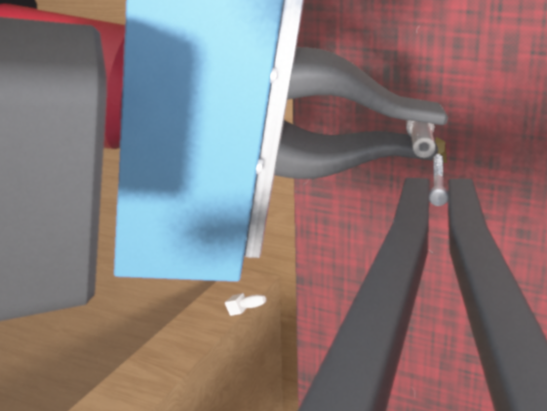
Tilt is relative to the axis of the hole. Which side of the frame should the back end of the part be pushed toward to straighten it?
Right
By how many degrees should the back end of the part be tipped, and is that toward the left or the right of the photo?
6°, toward the right.
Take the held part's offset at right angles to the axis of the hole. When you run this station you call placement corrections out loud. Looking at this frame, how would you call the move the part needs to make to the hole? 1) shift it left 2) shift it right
1
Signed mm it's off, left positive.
-4 mm
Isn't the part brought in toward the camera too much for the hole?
No
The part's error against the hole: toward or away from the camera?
Away
